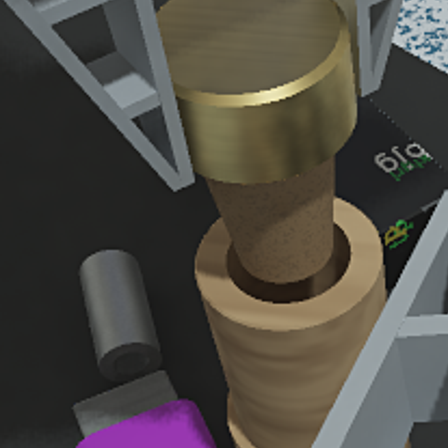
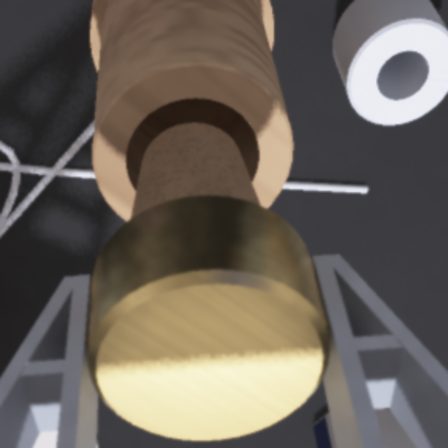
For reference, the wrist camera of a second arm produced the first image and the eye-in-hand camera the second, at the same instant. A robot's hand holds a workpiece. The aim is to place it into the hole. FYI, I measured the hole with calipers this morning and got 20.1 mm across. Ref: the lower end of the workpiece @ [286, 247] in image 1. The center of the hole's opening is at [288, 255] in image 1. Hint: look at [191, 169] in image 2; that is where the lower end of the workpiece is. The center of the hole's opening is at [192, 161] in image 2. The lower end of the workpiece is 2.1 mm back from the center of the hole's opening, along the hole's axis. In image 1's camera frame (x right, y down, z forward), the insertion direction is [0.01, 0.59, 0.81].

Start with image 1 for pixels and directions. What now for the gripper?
It's lined up and straight, so guide it straight in.
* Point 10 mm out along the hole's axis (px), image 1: [280, 212]
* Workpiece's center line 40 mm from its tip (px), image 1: [244, 39]
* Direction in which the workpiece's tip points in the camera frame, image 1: [0.01, 0.59, 0.81]
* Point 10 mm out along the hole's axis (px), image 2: [195, 200]
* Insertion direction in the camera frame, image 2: [-0.02, -0.75, 0.66]
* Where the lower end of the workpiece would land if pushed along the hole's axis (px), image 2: [191, 161]
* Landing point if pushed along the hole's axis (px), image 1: [287, 256]
